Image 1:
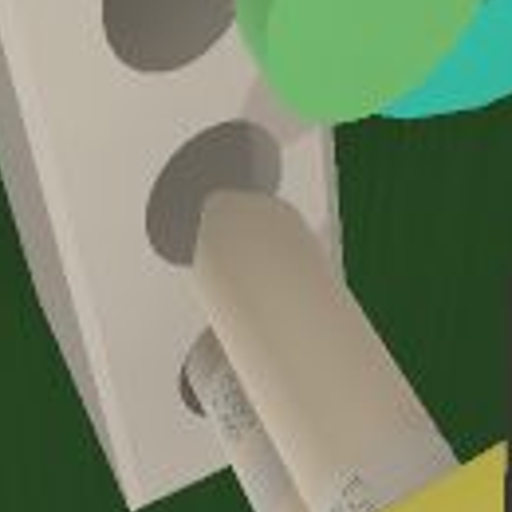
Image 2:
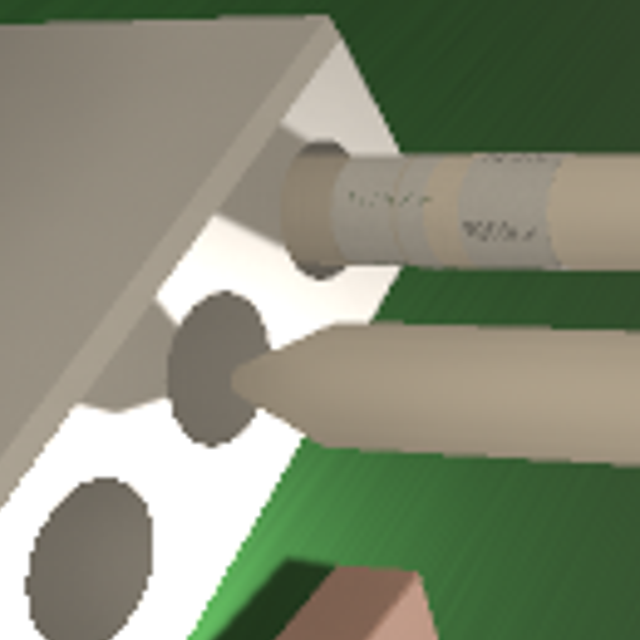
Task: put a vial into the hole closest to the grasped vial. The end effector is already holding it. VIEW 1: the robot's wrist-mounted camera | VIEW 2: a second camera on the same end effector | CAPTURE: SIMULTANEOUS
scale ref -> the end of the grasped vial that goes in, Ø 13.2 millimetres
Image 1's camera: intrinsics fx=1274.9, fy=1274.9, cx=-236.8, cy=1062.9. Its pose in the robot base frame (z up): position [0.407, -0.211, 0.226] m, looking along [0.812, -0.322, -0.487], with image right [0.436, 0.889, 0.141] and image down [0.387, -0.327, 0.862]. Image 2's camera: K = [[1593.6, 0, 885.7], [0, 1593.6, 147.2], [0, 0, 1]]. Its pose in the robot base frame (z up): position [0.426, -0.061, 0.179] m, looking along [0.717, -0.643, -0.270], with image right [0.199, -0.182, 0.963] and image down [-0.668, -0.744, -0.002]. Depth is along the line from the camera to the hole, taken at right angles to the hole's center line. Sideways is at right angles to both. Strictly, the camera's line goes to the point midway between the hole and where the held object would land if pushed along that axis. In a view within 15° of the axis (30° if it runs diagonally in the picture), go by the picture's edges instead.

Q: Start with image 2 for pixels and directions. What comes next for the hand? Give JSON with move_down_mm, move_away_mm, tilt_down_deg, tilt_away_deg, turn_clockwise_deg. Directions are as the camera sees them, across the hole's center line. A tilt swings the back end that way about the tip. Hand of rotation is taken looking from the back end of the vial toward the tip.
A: {"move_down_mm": -1.1, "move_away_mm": 0.4, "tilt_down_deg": 0, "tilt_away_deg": 0, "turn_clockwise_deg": 0}
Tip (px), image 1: (216, 203)
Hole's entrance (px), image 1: (213, 196)
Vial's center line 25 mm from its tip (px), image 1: (284, 320)
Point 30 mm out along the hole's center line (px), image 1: (295, 337)
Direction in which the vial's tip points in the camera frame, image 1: [-0.14, -0.86, 0.49]
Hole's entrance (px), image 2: (220, 368)
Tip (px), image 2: (241, 379)
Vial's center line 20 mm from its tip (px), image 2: (405, 387)
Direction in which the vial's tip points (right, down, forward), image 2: [-0.96, 0.00, 0.27]
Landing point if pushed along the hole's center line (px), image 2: (217, 378)
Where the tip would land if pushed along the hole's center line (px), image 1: (208, 190)
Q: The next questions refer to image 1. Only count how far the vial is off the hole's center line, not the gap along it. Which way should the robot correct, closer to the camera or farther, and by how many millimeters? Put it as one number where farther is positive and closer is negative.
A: +1.1 mm
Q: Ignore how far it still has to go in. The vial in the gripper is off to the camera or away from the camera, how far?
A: To the camera, 1.1 mm.
